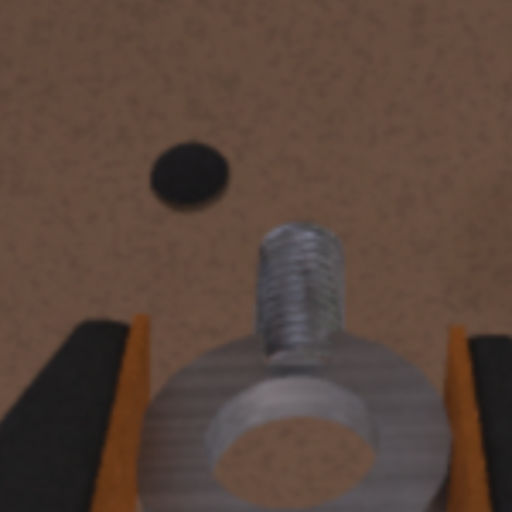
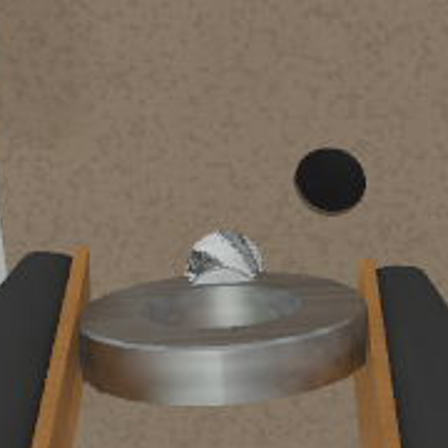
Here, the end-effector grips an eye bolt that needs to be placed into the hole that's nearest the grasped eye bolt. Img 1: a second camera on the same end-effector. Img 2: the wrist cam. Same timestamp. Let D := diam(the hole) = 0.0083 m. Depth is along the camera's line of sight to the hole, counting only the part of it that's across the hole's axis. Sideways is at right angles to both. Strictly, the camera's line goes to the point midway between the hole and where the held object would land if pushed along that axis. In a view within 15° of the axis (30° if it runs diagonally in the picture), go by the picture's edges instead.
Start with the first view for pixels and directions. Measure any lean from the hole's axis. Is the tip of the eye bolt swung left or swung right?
It's swung right.
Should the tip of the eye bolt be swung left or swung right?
It should be swung left.
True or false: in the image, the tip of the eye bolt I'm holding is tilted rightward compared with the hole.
True
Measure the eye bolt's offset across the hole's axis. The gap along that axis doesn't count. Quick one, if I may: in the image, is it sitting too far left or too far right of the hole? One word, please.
right
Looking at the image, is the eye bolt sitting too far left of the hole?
No
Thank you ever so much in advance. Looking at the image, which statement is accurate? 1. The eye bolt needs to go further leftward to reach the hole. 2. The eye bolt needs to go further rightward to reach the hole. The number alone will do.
1
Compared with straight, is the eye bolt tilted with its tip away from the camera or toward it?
It's tilted with its tip toward the camera.
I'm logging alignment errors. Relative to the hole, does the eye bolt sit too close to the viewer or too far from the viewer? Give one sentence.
It sits too close to the viewer.
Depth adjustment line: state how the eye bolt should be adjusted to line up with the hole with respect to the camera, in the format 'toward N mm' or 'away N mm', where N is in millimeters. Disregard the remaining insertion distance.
away 1 mm
